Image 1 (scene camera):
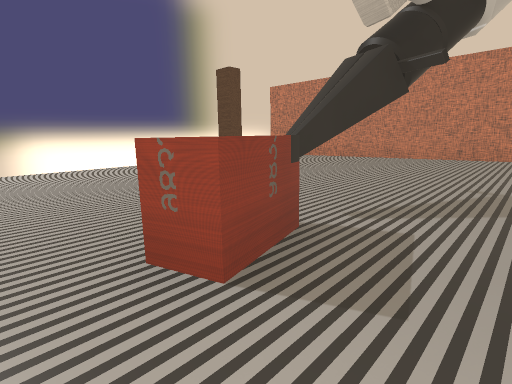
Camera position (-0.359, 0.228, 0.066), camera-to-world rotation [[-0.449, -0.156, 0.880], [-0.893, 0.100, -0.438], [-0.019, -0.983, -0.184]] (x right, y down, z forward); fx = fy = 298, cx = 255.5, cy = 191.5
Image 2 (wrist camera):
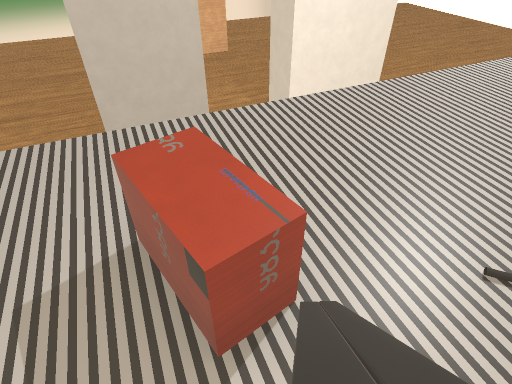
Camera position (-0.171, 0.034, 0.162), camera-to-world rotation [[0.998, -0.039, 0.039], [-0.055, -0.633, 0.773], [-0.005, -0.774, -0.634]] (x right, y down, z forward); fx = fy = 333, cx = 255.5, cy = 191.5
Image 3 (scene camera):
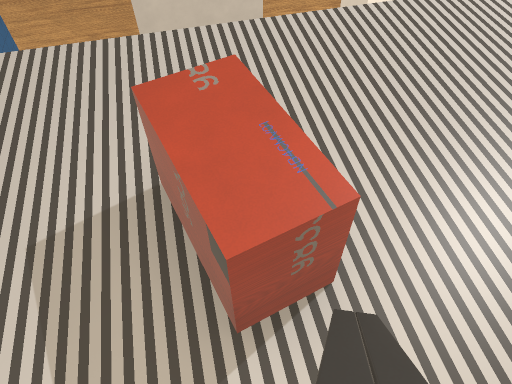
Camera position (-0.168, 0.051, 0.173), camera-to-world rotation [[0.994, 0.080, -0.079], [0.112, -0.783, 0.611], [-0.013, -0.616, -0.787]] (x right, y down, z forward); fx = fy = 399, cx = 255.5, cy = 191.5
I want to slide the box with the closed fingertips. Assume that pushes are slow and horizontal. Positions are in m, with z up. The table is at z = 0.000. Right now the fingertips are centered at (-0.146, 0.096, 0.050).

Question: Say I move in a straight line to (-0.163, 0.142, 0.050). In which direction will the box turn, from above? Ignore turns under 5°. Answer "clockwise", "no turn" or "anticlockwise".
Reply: anticlockwise

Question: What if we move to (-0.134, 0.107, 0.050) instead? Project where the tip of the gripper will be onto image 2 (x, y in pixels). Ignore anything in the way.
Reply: (341, 291)

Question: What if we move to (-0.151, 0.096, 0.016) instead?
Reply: (296, 363)
